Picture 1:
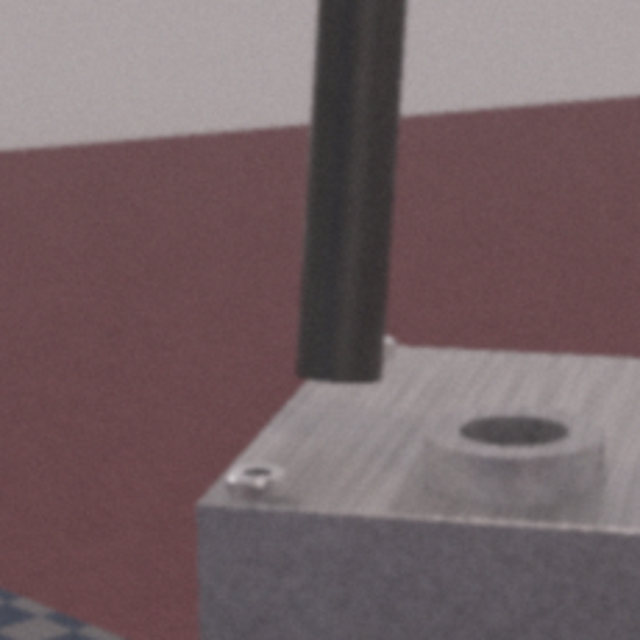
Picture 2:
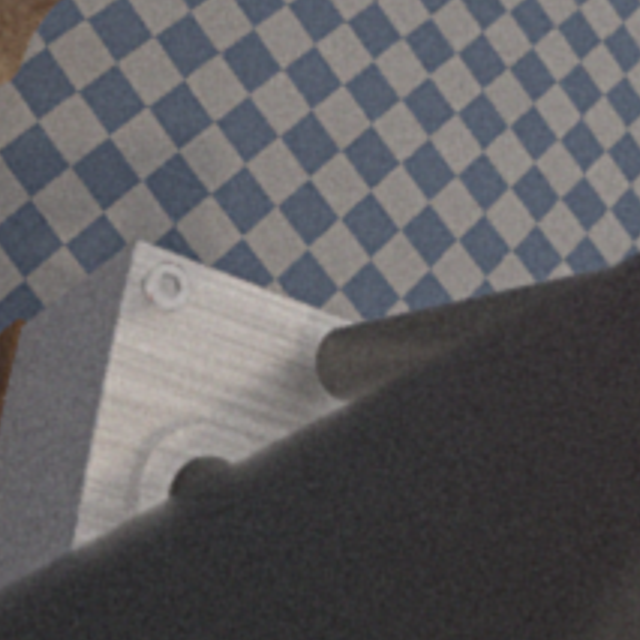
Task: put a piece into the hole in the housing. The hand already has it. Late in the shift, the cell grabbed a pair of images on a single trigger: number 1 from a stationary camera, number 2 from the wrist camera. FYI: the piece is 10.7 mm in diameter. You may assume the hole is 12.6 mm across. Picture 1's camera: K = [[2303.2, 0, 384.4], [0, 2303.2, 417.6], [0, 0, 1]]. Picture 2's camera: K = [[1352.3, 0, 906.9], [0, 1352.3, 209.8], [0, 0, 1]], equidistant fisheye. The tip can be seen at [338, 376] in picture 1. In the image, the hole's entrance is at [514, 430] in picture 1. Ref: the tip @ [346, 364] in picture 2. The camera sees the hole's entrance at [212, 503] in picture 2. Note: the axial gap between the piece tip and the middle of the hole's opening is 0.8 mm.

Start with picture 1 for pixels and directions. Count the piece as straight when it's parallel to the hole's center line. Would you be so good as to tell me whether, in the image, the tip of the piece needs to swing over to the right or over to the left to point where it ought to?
It needs to swing 4° over to the right.
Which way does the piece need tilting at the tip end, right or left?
Right
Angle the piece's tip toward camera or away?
away
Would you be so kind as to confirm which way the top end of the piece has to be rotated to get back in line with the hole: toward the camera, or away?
Toward
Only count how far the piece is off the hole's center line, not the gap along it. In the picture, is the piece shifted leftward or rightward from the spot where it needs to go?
It's shifted leftward.
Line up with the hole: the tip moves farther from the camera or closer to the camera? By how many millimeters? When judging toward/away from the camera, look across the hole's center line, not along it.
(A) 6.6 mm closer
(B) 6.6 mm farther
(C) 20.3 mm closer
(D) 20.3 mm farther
C
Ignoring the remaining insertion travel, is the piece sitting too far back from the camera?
Yes.
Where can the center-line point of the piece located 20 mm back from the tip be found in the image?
[349, 212]
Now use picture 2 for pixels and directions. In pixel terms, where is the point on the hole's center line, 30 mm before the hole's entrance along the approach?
[316, 477]
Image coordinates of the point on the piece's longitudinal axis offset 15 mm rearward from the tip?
[411, 352]
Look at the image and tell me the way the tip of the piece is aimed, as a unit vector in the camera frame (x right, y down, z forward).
[-0.85, 0.18, 0.50]
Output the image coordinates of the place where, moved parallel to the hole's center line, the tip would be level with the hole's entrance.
[344, 365]
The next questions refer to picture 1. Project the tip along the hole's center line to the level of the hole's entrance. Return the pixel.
[338, 383]
